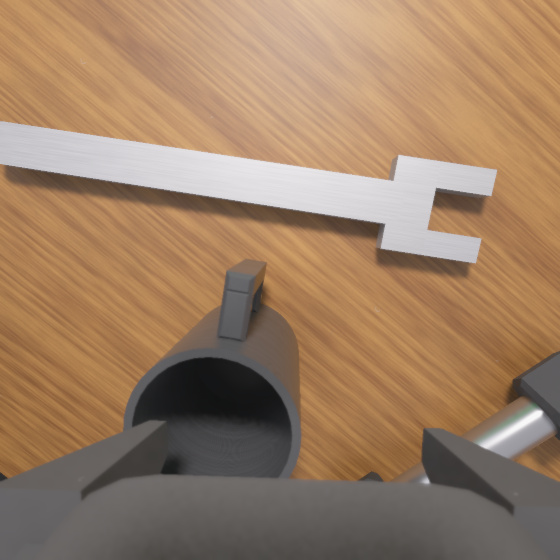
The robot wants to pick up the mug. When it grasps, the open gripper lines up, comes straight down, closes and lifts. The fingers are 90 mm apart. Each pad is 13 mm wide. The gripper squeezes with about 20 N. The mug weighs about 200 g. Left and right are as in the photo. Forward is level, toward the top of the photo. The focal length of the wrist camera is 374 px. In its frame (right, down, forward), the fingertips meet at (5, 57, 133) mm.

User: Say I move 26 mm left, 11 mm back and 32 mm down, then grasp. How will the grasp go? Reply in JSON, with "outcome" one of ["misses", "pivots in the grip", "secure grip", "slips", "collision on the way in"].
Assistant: {"outcome": "secure grip"}
